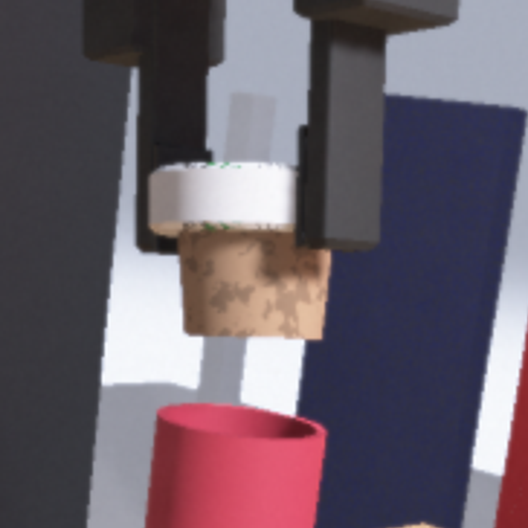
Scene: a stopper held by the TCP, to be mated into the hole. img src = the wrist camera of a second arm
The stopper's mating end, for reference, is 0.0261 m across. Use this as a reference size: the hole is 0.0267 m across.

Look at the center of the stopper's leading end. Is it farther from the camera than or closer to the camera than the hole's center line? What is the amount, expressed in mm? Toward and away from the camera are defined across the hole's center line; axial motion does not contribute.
Hard to tell from this view: somewhere between 4.0 mm closer and 8.0 mm farther. A closer look or another angle would help.
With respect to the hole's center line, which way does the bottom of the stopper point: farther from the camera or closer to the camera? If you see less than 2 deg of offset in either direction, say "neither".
closer
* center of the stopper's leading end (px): [252, 337]
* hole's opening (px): [241, 421]
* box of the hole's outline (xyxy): [166, 405, 316, 438]
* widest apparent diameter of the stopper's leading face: 137 px
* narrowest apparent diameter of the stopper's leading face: 2 px
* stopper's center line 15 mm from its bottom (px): [255, 249]
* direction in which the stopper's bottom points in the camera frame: [-0.03, 0.99, 0.11]
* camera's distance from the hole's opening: 26.8 cm
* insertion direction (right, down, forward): [-0.13, 0.96, 0.24]
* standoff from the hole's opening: 14.8 mm
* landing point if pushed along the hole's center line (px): [242, 421]
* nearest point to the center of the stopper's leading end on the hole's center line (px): [252, 337]
